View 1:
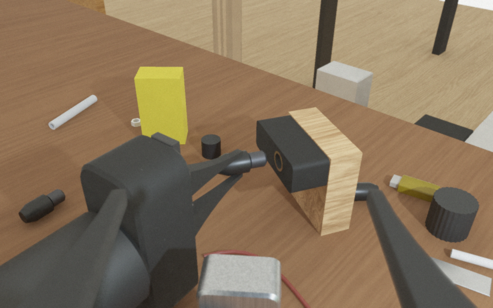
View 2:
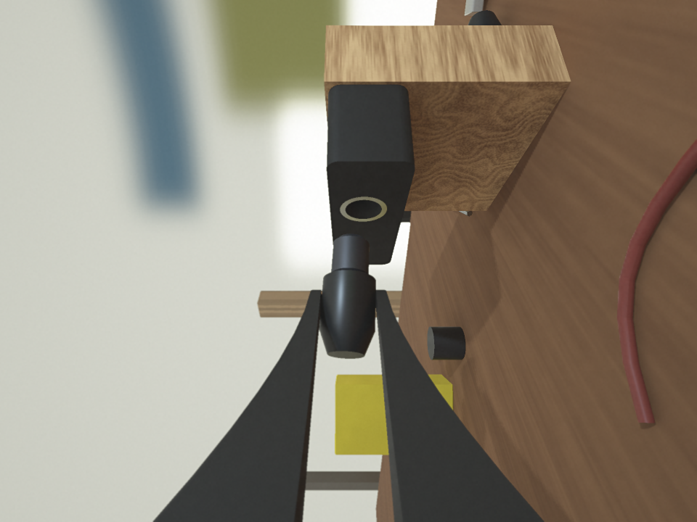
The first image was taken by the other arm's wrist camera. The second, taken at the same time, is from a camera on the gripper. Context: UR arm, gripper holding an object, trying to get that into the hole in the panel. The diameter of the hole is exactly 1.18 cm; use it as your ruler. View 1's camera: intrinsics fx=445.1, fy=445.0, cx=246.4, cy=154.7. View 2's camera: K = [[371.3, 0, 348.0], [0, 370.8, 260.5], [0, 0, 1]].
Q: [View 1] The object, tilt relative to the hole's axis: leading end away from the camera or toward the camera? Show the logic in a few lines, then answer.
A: If it were straight, the object would be seen about 71° from end-on
It's seen about 69° from end-on
Its rear end leans 71 - 69 = 2° toward the camera, so its leading end points away from the camera
Answer: Away
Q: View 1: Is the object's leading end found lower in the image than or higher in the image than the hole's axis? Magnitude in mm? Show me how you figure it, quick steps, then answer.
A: Leading end at [264, 158], hole at [278, 161]
Gap along the axis ≈ 10.1 mm
Pushed straight in, it lands at [277, 155]
Its miss has a component of 5.7 px up in the image
Scale that way ≈ 1.38 px/mm
Offset = 5.7 / 1.38 = 4.1 mm
Answer: Higher, 4.1 mm
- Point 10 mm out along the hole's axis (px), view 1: [265, 163]
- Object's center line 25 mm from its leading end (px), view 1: [231, 163]
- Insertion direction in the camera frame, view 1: [0.94, -0.18, 0.28]
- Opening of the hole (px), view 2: [363, 209]
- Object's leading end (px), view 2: [351, 239]
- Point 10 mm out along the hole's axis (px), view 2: [364, 237]
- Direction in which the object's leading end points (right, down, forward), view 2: [0.05, -0.90, 0.43]
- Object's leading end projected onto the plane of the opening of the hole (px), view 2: [351, 212]
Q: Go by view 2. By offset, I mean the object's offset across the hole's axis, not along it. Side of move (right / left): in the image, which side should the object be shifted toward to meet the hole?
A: Right
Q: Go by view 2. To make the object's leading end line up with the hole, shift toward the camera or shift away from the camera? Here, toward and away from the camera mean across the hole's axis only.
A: Toward
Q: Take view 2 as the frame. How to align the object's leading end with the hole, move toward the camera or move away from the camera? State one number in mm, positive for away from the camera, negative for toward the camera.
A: -1.5
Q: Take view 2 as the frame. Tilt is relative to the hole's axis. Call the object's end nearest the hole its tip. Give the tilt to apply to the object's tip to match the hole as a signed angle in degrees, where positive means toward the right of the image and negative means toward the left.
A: -3°
